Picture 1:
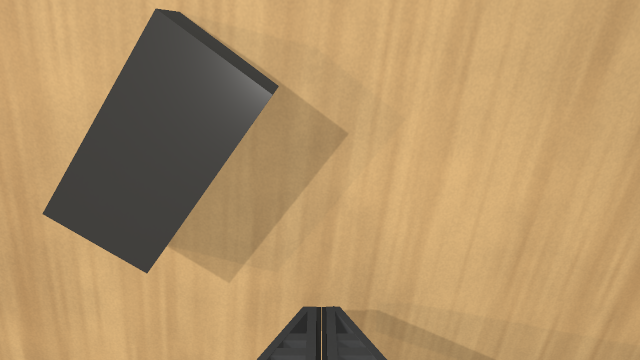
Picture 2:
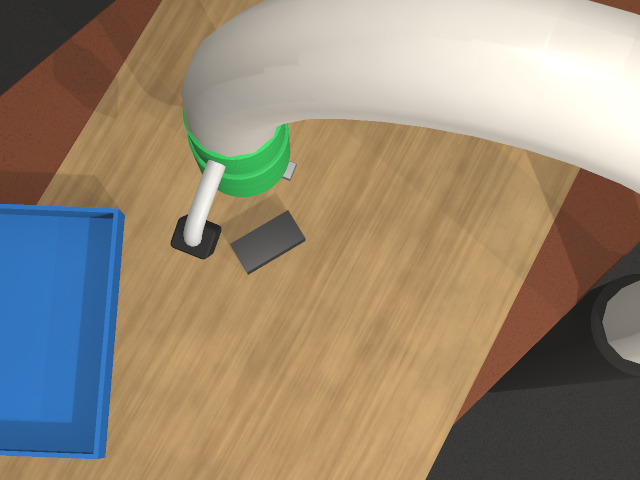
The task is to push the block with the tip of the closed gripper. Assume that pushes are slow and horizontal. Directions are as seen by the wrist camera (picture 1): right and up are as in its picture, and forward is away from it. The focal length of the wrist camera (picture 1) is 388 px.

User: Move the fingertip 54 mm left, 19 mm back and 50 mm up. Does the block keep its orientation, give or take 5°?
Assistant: No.

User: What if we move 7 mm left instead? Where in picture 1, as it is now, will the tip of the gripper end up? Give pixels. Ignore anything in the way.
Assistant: (298, 322)

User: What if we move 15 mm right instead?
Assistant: (372, 322)
